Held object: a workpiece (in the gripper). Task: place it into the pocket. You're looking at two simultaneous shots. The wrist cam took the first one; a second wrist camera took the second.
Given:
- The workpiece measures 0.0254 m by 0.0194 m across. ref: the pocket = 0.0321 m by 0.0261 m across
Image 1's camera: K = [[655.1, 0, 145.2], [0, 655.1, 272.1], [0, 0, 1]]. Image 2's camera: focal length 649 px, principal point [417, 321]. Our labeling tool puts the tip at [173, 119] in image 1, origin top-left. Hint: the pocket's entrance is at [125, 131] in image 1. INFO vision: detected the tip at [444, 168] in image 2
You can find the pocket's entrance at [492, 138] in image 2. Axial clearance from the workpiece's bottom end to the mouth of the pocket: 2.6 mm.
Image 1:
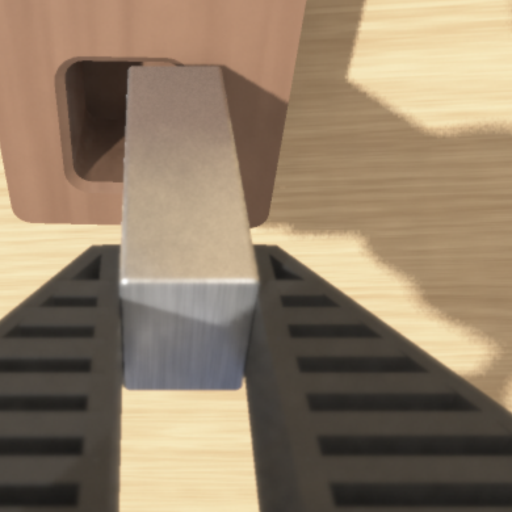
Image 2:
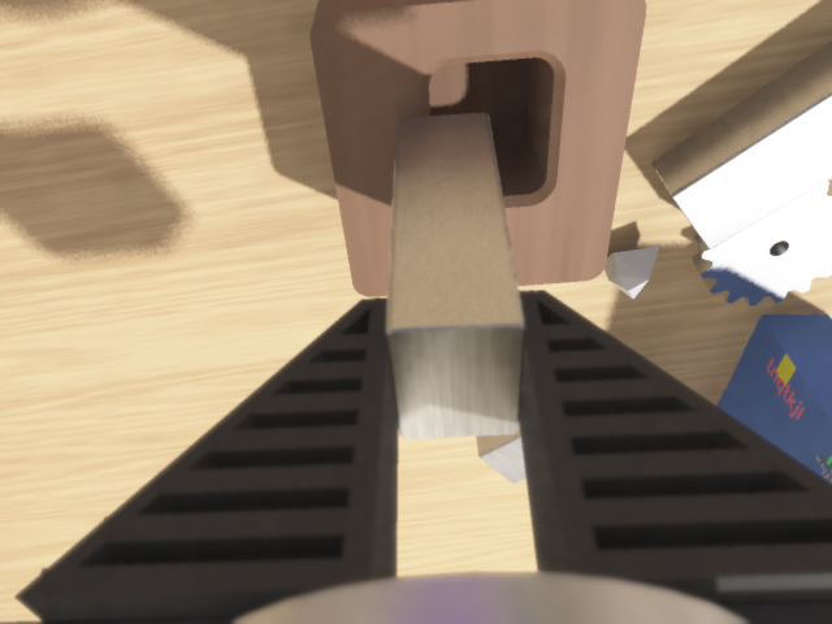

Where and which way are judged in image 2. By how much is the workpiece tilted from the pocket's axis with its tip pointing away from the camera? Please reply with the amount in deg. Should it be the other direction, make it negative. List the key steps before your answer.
Tip at [444, 168]
50 mm back along its center line: [453, 327]
If it were straight, that would be at [465, 321]
The difference has a component of 4.3 px farther from the camera
At about 4.49 px/mm, that's 4.3 / 4.49 = 1.0 mm
Its back end leans asin(1.0 / 50) = 1° that way, so its tip points closer to the camera
Final answer: -1
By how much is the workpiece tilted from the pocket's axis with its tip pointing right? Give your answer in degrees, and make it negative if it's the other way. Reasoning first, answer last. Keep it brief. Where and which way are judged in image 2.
Tip at [444, 168]
50 mm back along its center line: [453, 327]
If it were straight, that would be at [465, 321]
The difference has a component of 12.9 px left
At about 6.1 px/mm, that's 12.9 / 6.1 = 2.1 mm
Its back end leans asin(2.1 / 50) = 2° that way, so its tip points right
Final answer: 2
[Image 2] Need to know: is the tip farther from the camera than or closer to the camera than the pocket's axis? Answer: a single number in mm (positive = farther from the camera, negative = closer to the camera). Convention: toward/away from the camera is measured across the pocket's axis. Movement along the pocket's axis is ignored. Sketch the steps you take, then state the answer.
Image 2: tip at [444, 168], pocket at [492, 138]
Image 1: tip at [173, 119], pocket at [125, 131]
Let g be the gap along the axis, d the offset away from image 2's camera, and s the offset to the right in image 2
s ≈ -11.4 mm
In image 2 it looks 3.1 mm out along the axis: 0.47 g + 0.88 d + 0.07 s = 3.1
In image 1 it looks -3.7 mm out along the axis: 0.55 g - 0.8 d + 0.23 s = -3.7
Solving: g = 2.5 mm, d = 3.1 mm
Final answer: 3.1
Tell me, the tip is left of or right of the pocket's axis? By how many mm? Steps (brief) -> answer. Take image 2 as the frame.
Tip at [444, 168], pocket at [492, 138]
Gap along the axis ≈ 2.6 mm
Pushed straight in, it lands at [443, 162]
Its miss has a component of 52.2 px left
Scale that way ≈ 4.57 px/mm
Offset = 52.2 / 4.57 = 11.4 mm
Final answer: 11.4 mm left
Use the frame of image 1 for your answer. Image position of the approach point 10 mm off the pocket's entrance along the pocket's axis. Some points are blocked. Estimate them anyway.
[122, 157]
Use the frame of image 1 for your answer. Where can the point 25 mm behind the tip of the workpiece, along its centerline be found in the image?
[177, 188]
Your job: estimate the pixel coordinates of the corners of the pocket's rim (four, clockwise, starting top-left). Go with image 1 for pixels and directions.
[61, 64], [185, 67], [180, 188], [73, 186]
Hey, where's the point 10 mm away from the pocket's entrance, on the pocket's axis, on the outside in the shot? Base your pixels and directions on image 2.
[498, 161]
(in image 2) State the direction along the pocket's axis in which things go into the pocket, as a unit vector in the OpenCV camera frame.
[-0.04, -0.67, 0.74]
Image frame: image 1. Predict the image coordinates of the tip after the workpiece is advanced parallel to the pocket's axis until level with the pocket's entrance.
[173, 113]
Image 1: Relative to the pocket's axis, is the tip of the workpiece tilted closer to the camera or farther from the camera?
farther
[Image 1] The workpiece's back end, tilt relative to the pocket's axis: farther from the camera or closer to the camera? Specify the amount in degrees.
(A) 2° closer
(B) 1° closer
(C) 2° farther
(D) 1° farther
A
